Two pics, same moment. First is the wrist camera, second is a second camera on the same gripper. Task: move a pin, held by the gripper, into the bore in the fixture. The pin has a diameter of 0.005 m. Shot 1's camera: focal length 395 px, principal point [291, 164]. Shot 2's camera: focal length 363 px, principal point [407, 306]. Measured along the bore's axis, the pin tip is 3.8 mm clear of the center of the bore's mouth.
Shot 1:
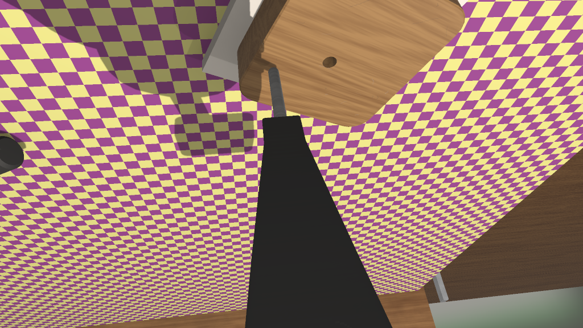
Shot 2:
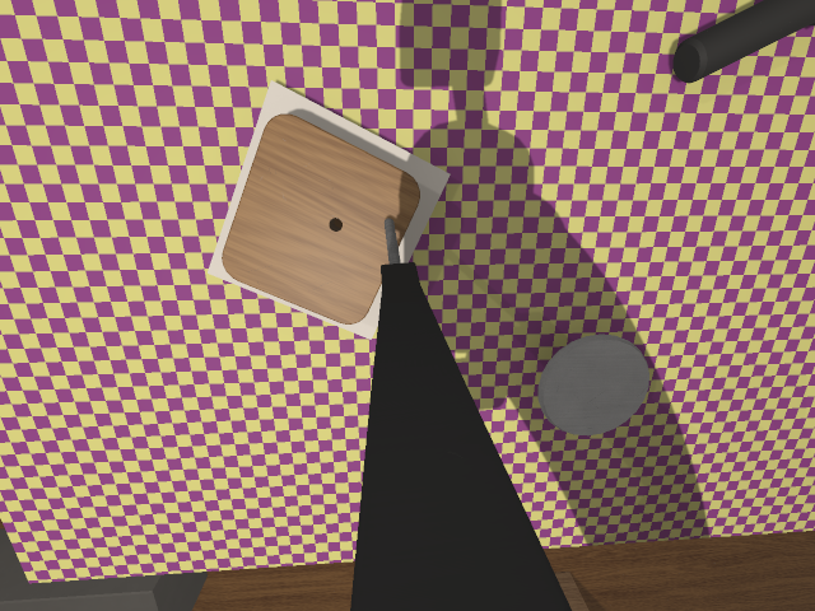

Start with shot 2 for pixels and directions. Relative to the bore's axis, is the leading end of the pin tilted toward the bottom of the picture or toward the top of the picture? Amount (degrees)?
19 degrees up

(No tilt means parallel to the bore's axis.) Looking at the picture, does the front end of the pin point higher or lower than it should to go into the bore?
higher

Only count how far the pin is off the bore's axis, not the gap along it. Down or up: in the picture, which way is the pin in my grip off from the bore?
up

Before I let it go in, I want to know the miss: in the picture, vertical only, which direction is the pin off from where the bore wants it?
Up

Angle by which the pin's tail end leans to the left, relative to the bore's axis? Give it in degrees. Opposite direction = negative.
-2
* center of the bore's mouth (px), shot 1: [329, 62]
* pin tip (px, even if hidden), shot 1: [273, 71]
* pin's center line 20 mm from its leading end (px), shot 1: [276, 91]
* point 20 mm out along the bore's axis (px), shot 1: [337, 92]
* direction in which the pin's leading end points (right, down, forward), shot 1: [-0.10, -0.60, 0.79]
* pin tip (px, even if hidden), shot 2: [389, 222]
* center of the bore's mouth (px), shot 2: [335, 224]
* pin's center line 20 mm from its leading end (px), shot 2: [391, 240]
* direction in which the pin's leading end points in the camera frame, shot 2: [-0.10, -0.60, 0.79]
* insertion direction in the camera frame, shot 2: [-0.07, -0.30, 0.95]
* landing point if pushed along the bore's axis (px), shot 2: [388, 221]
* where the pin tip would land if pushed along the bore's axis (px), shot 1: [272, 66]
